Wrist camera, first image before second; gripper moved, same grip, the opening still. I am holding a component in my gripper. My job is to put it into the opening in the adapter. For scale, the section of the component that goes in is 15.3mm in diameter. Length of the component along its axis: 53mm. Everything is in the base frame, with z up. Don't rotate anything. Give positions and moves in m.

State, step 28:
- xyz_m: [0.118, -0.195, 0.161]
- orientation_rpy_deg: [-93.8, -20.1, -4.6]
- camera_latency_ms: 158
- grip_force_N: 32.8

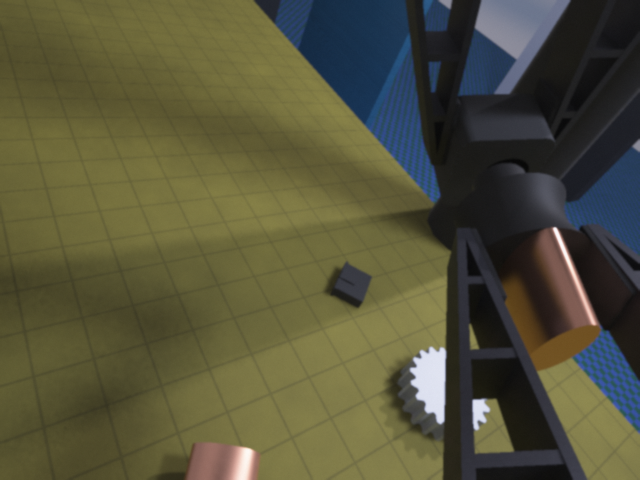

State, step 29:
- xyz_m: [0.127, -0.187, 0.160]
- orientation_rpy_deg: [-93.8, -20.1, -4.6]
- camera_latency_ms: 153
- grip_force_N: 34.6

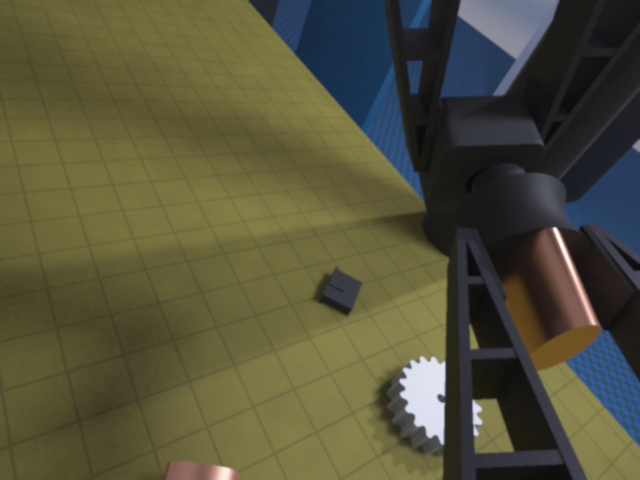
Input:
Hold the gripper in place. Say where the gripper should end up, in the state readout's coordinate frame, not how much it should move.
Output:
[0.127, -0.187, 0.160]
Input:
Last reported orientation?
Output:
[-93.8, -20.1, -4.6]
